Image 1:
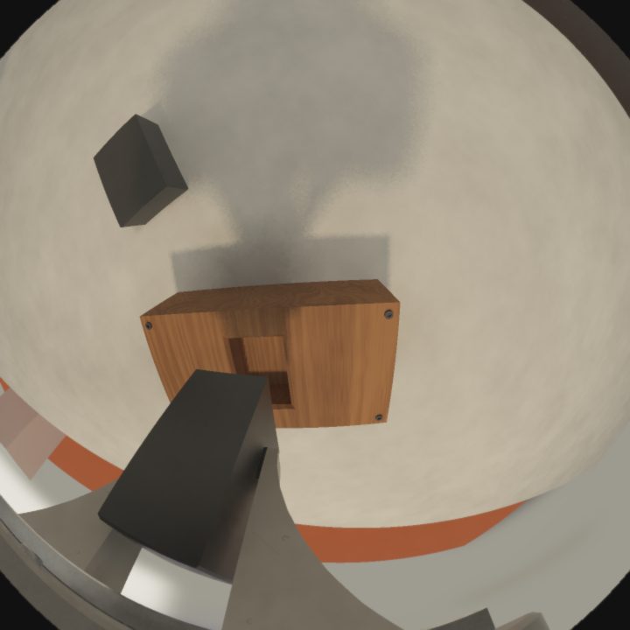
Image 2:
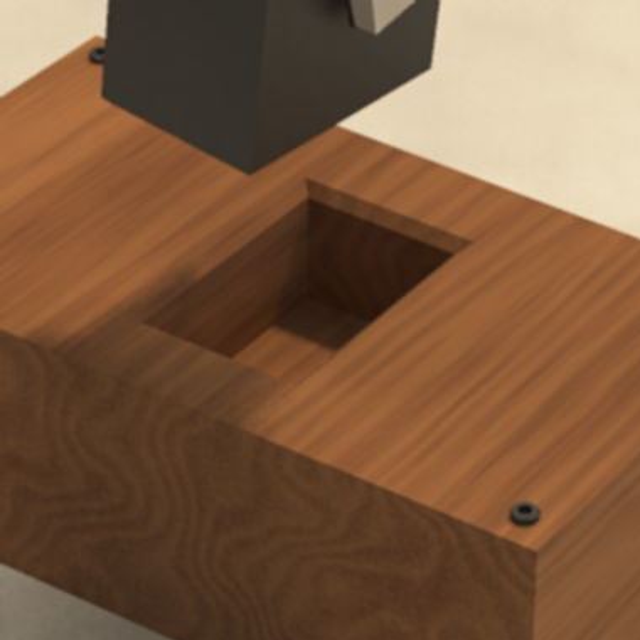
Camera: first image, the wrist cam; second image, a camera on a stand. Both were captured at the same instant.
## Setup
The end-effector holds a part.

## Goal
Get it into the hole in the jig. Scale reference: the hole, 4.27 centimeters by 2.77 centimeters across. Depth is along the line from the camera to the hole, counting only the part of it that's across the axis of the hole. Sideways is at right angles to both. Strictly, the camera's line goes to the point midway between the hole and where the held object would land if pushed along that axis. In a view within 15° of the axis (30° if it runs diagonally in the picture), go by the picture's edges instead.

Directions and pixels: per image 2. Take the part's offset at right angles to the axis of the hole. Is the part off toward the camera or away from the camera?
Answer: toward the camera
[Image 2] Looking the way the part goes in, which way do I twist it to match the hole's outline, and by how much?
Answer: Counterclockwise, 3°
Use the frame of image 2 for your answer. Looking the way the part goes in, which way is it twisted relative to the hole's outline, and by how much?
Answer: Clockwise, 3°
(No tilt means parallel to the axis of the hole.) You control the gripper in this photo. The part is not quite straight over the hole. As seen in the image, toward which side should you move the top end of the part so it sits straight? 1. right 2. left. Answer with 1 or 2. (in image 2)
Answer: 2
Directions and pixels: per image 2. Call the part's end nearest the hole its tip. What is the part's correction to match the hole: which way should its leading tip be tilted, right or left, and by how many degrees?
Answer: Right, 6 degrees
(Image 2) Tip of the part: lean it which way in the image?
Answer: Right
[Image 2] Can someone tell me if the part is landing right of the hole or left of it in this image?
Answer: It's landing left of it.
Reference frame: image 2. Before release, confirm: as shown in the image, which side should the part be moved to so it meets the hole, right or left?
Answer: Right
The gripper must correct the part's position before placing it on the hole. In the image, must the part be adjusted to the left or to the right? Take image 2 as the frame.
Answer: To the right
